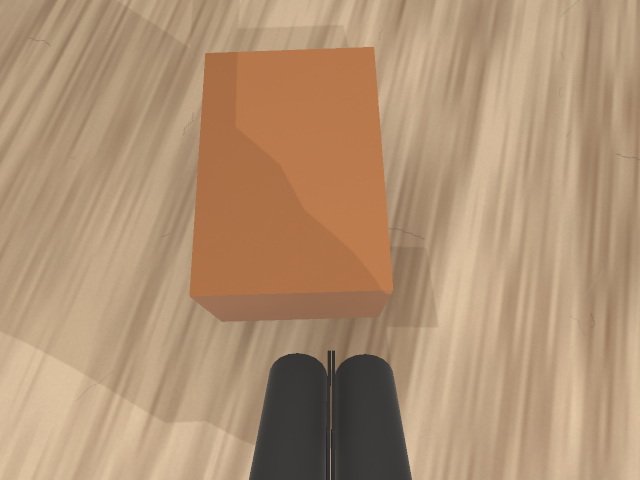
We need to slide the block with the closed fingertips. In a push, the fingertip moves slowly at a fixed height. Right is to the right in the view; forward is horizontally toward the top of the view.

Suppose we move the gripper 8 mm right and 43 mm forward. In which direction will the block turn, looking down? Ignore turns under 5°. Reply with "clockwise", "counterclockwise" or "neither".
counterclockwise
